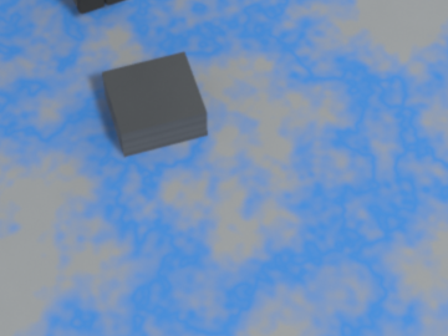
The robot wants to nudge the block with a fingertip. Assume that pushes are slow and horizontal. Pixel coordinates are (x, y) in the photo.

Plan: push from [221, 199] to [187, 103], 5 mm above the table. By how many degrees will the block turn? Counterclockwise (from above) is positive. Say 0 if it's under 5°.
27
